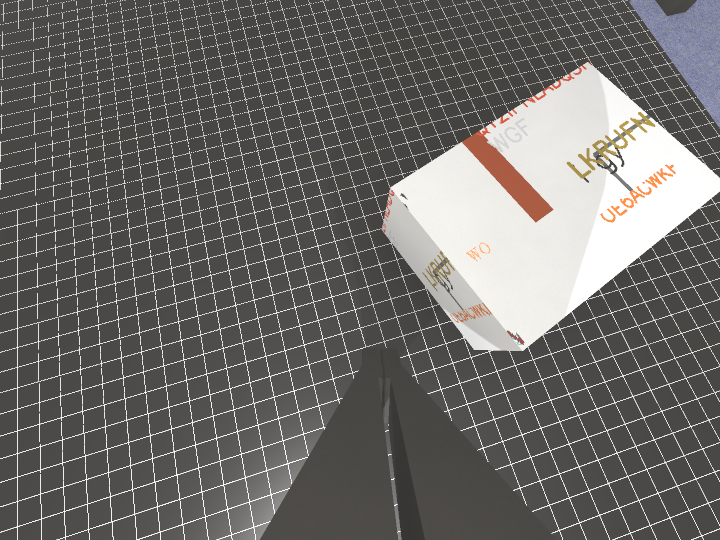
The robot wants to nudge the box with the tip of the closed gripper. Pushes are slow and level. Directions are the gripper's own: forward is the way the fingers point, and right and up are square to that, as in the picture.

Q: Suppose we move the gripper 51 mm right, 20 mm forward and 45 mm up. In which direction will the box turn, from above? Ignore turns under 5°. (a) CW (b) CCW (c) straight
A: c

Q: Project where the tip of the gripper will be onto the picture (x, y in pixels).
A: [480, 267]
